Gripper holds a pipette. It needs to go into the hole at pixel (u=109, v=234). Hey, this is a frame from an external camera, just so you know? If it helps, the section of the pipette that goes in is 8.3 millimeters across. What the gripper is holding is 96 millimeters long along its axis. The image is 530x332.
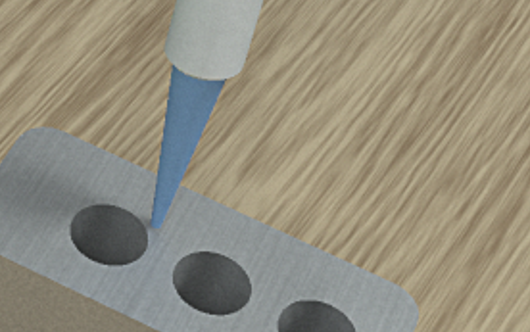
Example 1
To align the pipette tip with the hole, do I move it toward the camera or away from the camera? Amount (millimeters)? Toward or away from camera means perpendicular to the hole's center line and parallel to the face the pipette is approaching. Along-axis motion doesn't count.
toward, 4.5 mm

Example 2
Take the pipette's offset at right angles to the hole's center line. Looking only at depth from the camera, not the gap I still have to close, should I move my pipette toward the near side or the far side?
Toward the near side.

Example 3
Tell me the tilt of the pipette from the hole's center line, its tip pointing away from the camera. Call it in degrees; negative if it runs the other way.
-8

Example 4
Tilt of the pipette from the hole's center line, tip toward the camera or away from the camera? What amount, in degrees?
toward, 8 degrees
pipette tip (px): [155, 224]
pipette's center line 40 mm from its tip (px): [217, 8]
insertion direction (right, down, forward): [-0.15, 0.67, 0.73]
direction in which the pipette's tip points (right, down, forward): [-0.16, 0.77, 0.62]
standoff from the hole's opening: 0.3 mm
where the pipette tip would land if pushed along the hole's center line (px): [155, 225]
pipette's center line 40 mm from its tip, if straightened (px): [217, 35]
